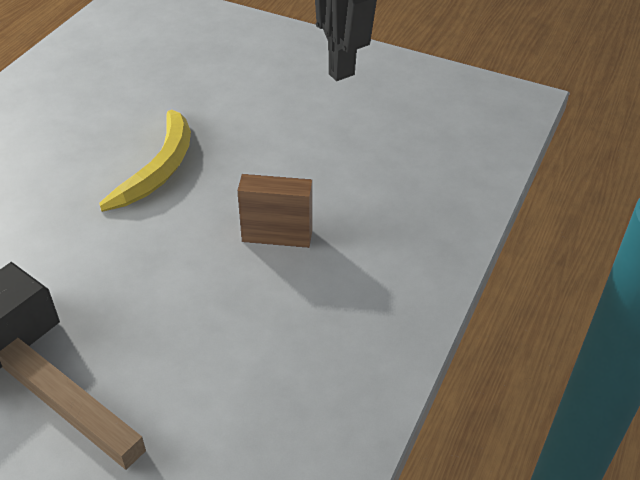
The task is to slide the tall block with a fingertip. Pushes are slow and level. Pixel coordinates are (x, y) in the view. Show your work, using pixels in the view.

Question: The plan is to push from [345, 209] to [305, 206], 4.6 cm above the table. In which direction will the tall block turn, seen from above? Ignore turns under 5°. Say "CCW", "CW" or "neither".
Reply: Center of mass: [276, 211]
The line of the push goes through the center of mass.
That leaves almost no lever to turn it.
Answer: neither
